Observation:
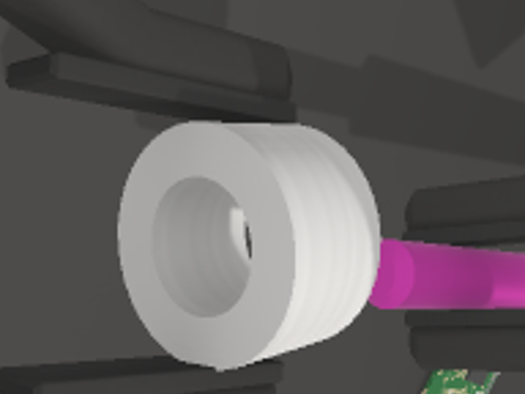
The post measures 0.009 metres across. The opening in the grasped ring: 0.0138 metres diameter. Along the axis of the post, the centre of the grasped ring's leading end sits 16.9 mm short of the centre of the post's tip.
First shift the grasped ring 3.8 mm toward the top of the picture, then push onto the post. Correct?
Not yet. That move goes the wrong way. Tilt the grasped ring's back end 9° toward the top of the picture and 6° to the far side, pivoting on its leading end. Shift the grasped ring 3.8 mm toward the bottom of the picture. Then slide it straight on.
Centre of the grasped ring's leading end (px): (290, 234)
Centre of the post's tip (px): (378, 273)
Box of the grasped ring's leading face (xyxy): [212, 124, 381, 342]
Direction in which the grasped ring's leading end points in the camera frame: [0.59, -0.10, 0.80]
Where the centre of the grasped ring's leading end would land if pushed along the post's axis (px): (386, 244)
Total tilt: 11°
